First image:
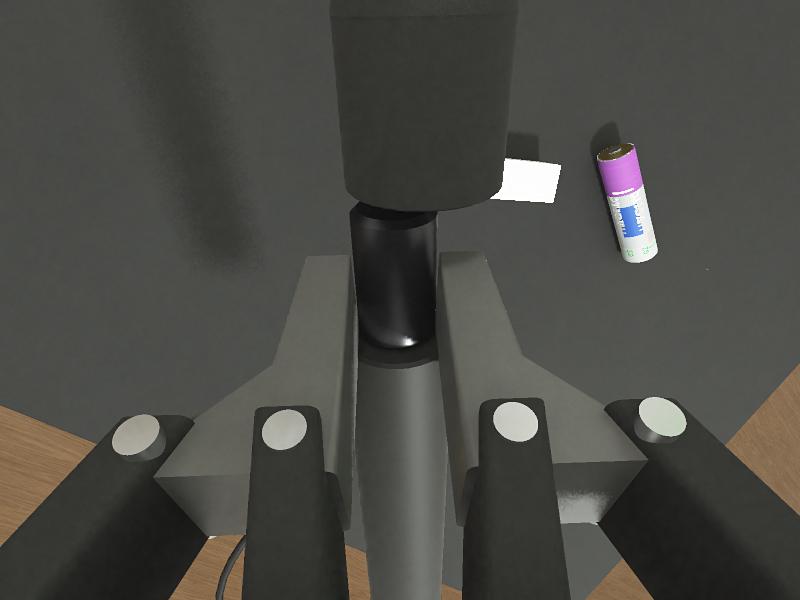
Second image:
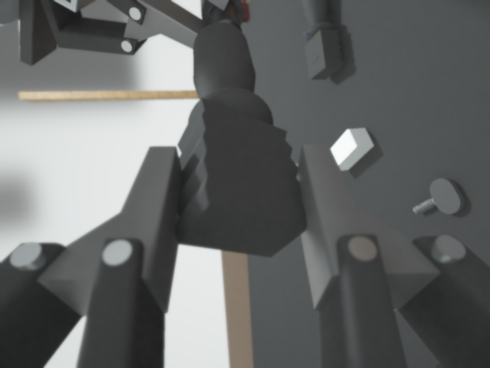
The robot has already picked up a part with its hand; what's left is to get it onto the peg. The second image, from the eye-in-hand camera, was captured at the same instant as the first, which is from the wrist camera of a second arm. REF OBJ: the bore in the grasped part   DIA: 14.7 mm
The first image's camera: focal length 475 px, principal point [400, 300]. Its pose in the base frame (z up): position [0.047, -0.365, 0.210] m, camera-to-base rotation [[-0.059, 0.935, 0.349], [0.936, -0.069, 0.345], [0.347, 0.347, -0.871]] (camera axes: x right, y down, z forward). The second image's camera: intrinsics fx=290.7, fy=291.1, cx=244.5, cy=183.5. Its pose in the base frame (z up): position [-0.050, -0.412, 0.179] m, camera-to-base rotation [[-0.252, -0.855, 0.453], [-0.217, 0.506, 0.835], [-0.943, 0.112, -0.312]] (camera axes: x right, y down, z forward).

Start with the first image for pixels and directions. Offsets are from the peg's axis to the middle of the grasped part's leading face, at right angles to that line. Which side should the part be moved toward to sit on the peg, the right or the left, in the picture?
left
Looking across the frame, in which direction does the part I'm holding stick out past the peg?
To the right.
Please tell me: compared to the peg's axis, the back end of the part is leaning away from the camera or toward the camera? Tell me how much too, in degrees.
0°
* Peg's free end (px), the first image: [393, 205]
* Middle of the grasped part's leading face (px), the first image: [423, 182]
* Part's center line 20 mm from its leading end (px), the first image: [423, 26]
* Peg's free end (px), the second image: [226, 37]
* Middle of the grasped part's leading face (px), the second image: [221, 51]
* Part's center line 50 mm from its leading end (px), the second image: [231, 130]
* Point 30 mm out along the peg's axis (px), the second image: [233, 77]
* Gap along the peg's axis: 3.7 mm
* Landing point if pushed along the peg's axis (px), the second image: [220, 46]
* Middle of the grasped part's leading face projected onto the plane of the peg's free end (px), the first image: [422, 206]
